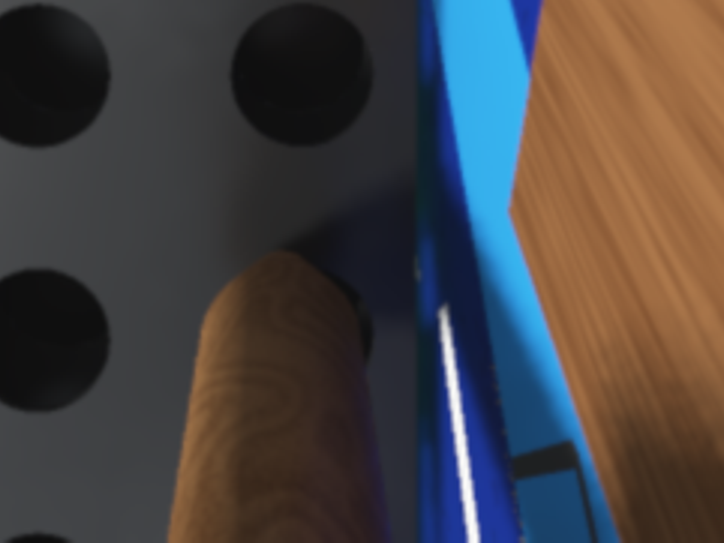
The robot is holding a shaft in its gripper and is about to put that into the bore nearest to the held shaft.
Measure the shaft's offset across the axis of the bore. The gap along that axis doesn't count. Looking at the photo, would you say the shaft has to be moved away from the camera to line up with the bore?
Yes
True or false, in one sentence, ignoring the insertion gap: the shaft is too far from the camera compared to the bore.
False, it is not too far from the camera.
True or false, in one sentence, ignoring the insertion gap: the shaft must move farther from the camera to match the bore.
True, it must move farther from the camera.
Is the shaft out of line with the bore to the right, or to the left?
left
